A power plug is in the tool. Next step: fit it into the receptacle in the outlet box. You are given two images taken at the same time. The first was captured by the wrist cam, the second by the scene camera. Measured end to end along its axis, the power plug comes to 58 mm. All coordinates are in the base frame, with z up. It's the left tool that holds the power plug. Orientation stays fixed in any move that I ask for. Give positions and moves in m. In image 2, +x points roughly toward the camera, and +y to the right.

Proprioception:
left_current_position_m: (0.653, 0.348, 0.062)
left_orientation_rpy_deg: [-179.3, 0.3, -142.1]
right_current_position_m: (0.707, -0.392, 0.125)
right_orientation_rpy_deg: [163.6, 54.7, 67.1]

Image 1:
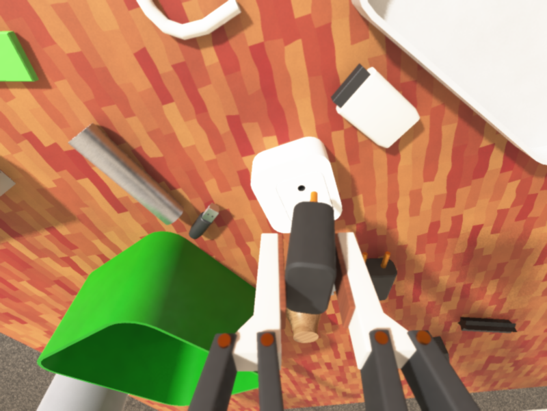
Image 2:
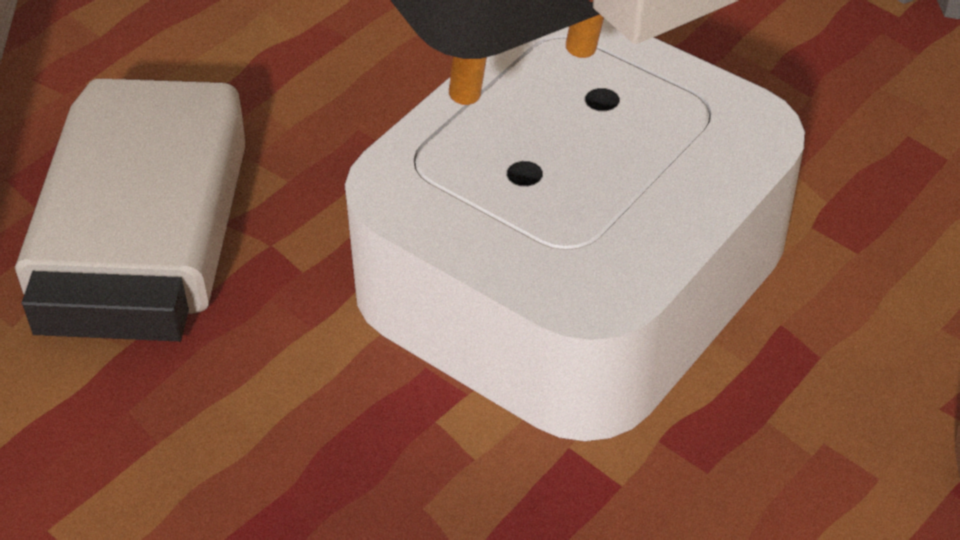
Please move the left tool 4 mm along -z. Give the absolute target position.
(0.653, 0.348, 0.058)
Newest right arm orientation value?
[163.6, 54.7, 67.1]
